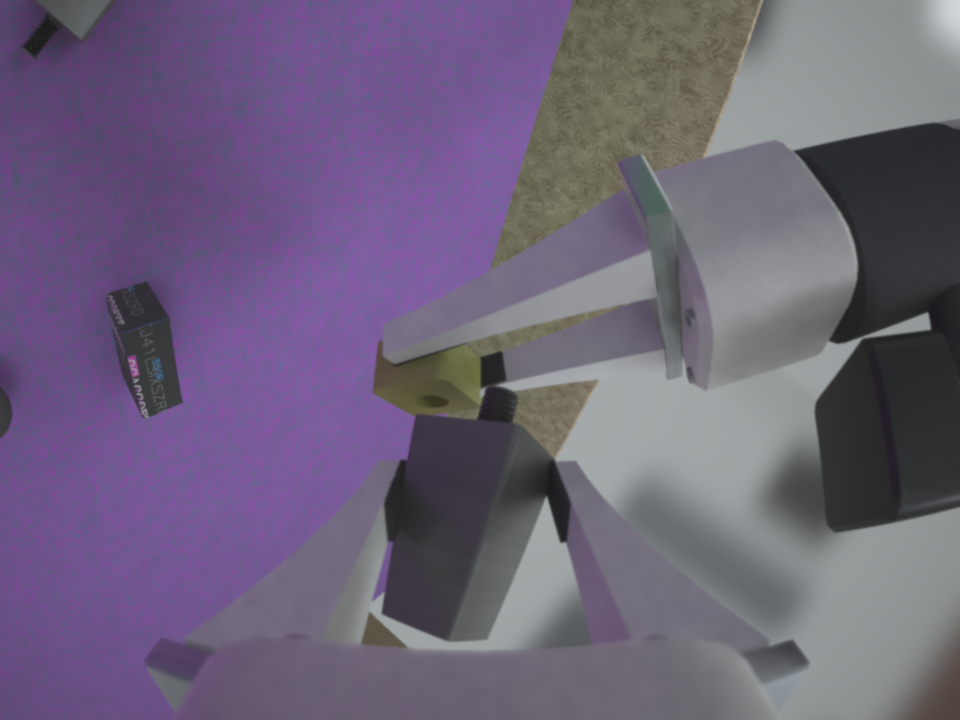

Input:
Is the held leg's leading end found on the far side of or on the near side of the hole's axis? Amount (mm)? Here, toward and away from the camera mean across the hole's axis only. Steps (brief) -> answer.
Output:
Tip at (502, 393), hole at (431, 401)
Gap along the axis ≈ 2.0 mm
Pushed straight in, it lands at (502, 386)
Its miss has a component of 16.4 px to the near side
Scale that way ≈ 1.24 px/mm
Offset = 16.4 / 1.24 = 13.2 mm
Answer: Near side, 13.2 mm
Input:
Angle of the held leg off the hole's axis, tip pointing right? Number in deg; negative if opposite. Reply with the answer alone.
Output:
+15
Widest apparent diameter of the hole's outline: 35 px
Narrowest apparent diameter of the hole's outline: 12 px
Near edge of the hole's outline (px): (430, 395)
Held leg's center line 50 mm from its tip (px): (451, 573)
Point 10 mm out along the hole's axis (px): (430, 433)
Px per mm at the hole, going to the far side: 1.2
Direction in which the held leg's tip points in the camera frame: [0.26, -0.87, 0.42]
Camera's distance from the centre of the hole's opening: 13.6 cm
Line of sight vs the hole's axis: 70°
